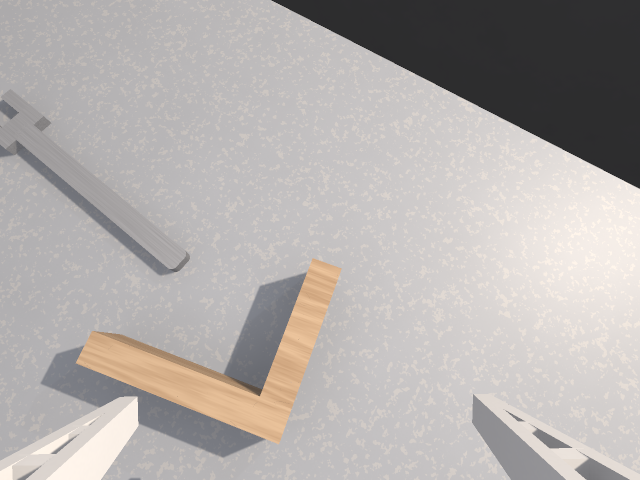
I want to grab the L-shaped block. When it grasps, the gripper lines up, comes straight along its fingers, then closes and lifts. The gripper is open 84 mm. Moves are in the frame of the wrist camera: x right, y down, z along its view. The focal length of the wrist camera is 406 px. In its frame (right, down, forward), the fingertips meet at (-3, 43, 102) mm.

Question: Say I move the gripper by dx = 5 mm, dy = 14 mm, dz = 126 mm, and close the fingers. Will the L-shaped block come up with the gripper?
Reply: Yes.

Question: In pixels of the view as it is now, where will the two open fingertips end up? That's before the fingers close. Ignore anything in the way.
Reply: (247, 342) and (397, 341)
